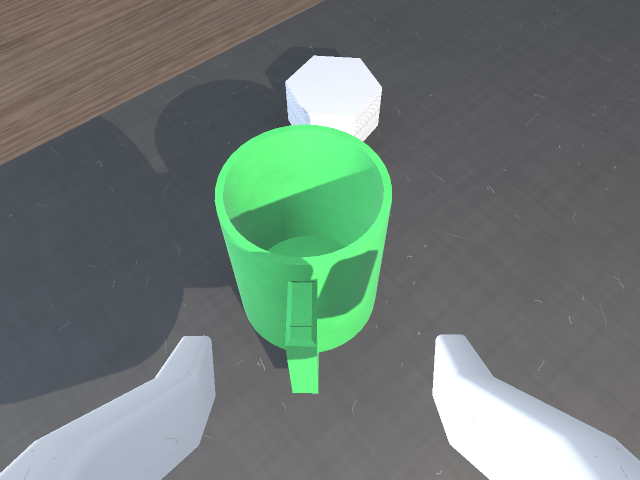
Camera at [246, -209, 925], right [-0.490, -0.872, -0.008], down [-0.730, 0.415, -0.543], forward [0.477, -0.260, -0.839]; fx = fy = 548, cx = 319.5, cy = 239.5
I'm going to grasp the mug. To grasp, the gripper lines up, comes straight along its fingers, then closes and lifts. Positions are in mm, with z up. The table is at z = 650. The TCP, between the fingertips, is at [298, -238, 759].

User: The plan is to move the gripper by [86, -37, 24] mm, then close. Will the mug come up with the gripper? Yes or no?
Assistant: No

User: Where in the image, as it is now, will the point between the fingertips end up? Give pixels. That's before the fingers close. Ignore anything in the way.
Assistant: [297, 101]

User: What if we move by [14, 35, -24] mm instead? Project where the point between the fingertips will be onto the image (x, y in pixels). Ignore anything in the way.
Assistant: [215, 407]
